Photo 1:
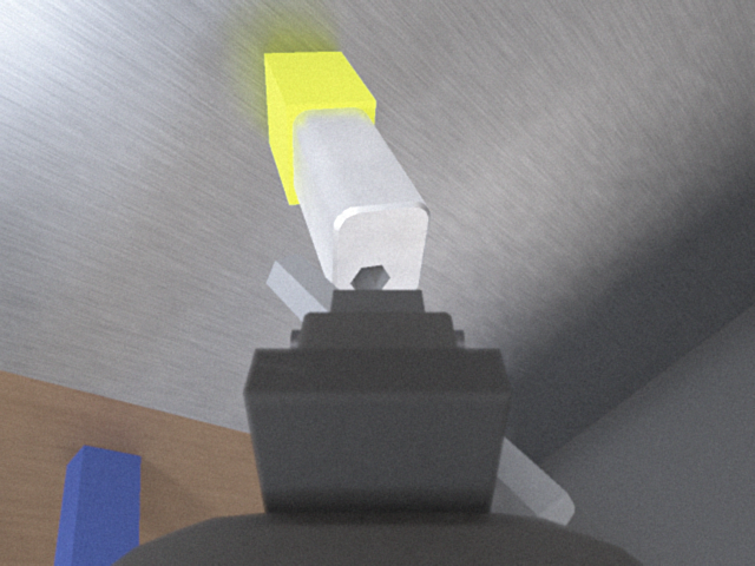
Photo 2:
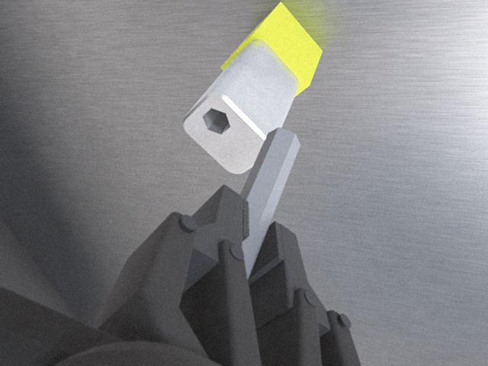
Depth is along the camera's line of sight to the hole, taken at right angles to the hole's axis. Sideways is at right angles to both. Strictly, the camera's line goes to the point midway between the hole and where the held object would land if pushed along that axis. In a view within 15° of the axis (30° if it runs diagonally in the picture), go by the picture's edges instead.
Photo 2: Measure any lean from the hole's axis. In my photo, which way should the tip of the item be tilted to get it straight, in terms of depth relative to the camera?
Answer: Away from the camera

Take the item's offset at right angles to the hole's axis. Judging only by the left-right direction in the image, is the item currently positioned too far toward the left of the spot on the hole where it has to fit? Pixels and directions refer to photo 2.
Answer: No

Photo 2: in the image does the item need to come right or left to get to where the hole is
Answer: left

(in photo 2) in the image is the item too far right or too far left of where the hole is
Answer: too far right

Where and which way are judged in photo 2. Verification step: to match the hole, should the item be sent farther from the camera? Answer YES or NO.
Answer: YES
